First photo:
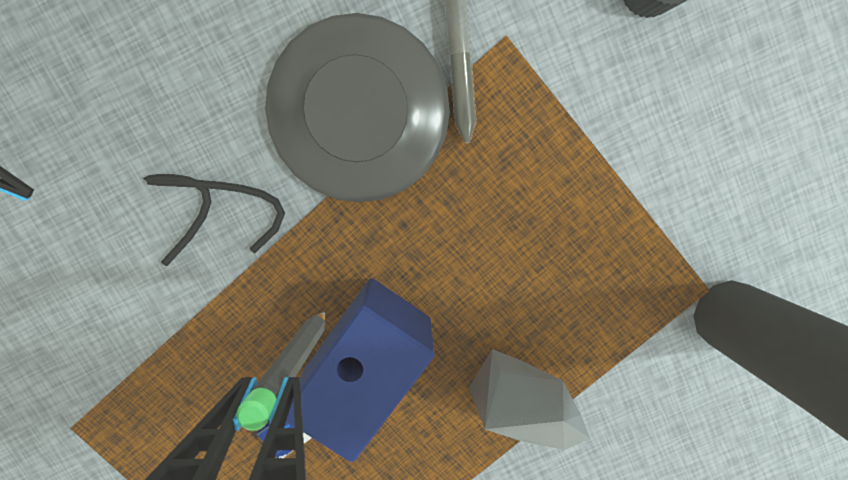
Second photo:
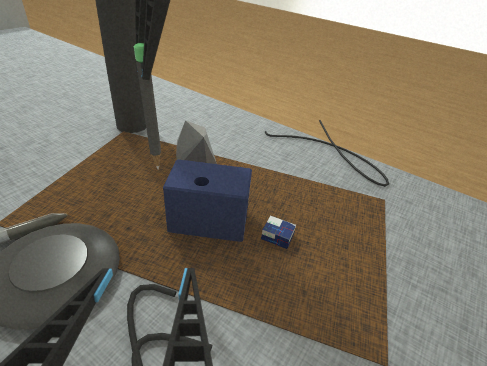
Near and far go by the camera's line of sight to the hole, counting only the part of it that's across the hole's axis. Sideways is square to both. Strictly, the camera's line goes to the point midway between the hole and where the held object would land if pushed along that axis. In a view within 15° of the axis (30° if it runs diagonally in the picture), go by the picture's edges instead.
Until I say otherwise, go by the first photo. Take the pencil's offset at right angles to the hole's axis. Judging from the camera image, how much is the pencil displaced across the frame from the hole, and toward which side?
23.0 mm toward the left

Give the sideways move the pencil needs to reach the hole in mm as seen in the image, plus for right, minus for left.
+23.0 mm

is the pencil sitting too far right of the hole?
no

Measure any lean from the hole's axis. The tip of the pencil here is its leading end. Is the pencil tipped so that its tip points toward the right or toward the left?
Its tip points toward the right.

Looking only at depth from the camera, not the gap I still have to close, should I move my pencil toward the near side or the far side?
Toward the far side.

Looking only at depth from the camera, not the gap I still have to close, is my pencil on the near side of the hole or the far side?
It's on the near side.

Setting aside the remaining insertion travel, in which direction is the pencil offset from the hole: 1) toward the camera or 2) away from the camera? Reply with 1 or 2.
1
